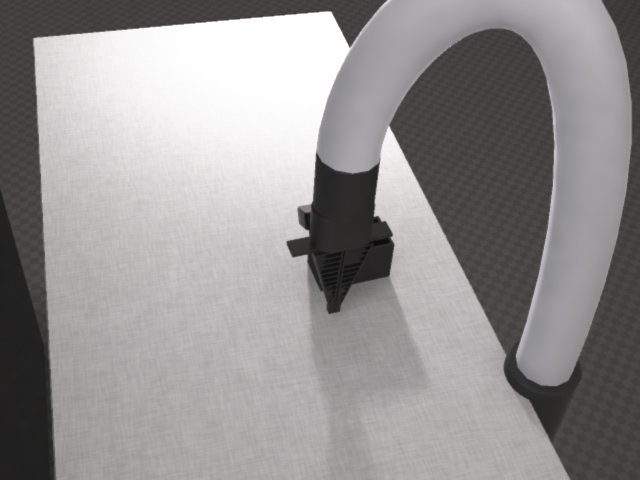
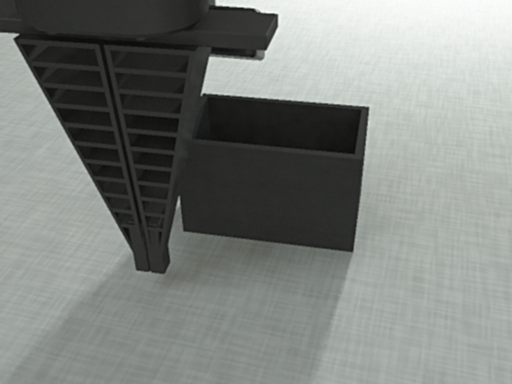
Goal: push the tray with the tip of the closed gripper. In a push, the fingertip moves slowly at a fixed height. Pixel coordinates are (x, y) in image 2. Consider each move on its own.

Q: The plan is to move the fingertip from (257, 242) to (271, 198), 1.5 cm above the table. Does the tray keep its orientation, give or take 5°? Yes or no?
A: Yes

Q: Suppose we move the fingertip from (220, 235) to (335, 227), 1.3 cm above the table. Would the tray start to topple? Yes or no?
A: No

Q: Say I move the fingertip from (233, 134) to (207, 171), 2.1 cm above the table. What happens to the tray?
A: It slides, and turns counterclockwise by about 25° (seen from above).

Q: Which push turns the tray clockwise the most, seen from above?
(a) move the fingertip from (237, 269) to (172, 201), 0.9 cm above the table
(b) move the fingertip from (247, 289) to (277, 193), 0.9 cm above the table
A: (a)

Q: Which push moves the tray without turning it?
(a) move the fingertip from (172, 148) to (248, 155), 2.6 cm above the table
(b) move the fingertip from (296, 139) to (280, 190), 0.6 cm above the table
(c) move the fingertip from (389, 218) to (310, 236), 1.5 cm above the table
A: (b)

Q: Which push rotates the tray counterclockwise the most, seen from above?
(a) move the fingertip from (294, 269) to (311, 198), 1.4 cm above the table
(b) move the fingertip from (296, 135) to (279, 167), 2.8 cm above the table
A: (a)
